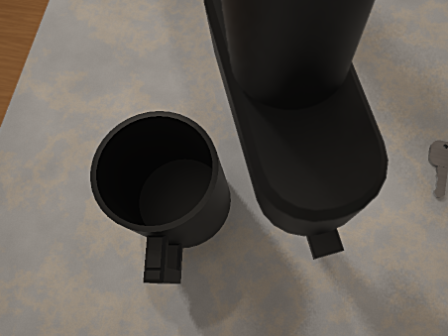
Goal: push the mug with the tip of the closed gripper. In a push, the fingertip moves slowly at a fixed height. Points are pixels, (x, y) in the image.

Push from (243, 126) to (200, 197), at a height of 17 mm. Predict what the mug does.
It slides, and turns clockwise by about 20° (seen from above).

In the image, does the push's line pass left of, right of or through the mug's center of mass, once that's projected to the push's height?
Right of it

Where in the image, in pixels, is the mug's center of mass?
(173, 197)
